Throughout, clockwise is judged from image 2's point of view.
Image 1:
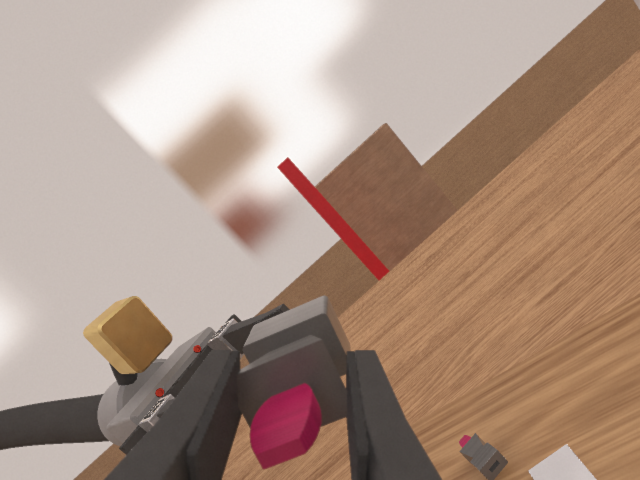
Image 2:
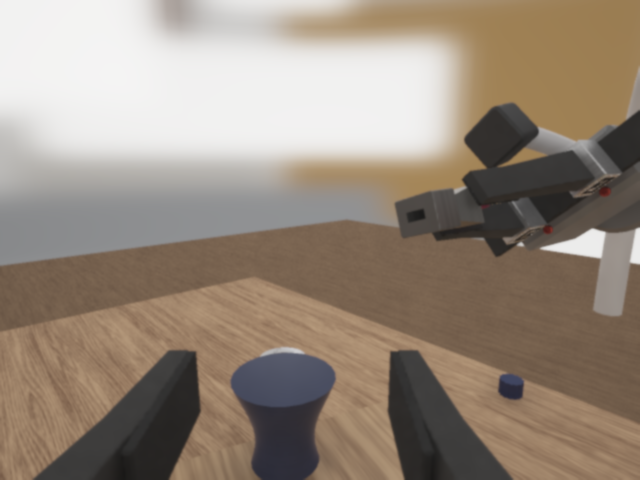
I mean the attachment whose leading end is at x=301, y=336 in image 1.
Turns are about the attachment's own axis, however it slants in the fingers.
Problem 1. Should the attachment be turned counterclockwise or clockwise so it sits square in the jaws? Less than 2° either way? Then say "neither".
counterclockwise
